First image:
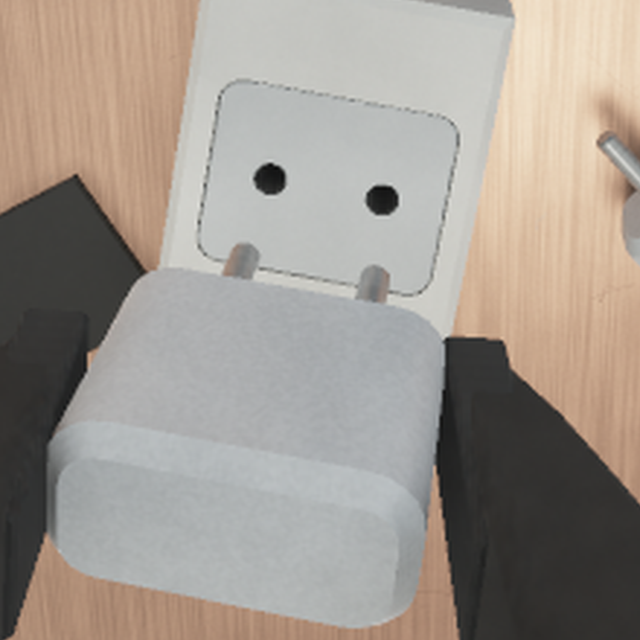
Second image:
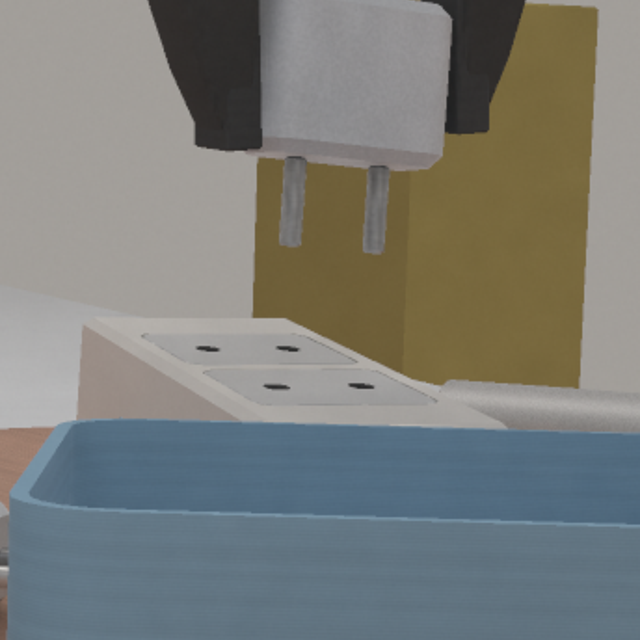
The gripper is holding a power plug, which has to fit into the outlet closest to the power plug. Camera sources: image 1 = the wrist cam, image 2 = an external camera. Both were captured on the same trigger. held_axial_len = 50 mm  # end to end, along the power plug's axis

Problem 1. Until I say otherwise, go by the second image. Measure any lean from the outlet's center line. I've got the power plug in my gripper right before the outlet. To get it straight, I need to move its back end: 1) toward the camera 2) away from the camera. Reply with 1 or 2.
1

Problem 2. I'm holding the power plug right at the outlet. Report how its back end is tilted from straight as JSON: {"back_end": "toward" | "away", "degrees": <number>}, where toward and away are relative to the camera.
{"back_end": "away", "degrees": 11}
